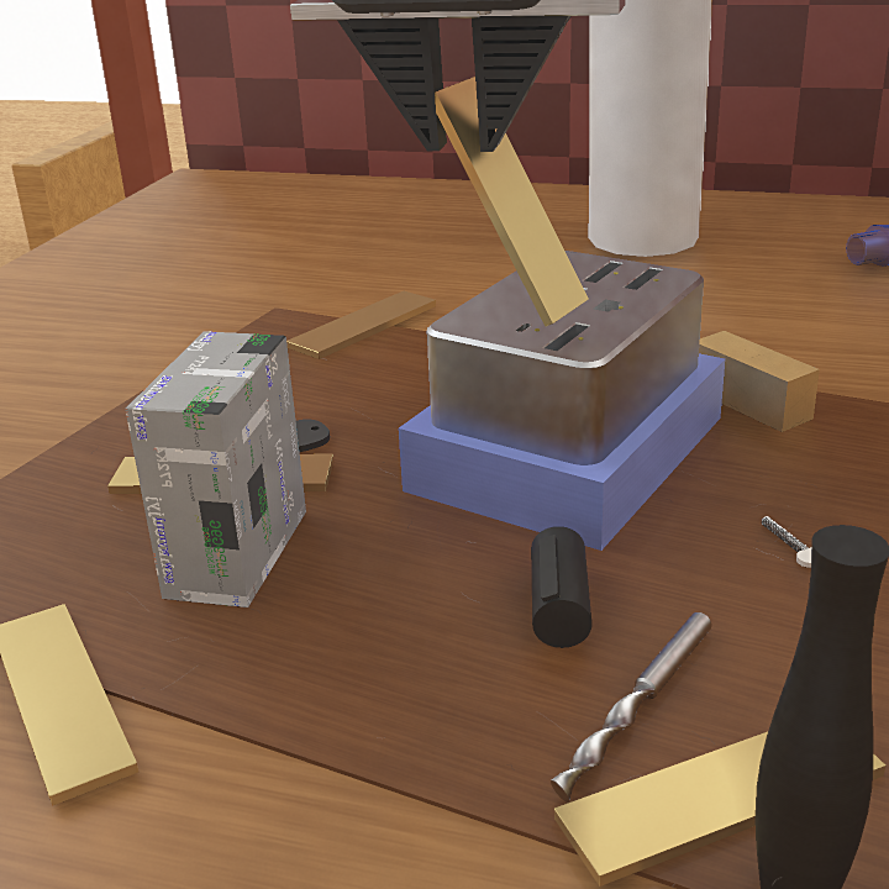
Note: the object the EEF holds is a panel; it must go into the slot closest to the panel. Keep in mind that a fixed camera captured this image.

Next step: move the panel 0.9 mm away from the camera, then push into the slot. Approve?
Not yet. That move goes the wrong way. Tilt the panel's back end 27° right and 15° towards the camera, pivoting on its tip. Twist it 5° counterclockwise, as seen from its back end. Shift the panel 0.9 mm towards the camera. Then push it straight in.

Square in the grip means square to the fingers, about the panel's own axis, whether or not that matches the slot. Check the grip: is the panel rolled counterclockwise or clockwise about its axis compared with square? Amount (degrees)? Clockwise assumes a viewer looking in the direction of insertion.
Clockwise, 24°
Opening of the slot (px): (566, 336)
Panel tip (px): (567, 312)
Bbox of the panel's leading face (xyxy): [545, 299, 588, 327]
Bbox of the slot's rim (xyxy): [543, 322, 589, 350]
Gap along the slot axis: 9.4 mm
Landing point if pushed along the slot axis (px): (567, 335)
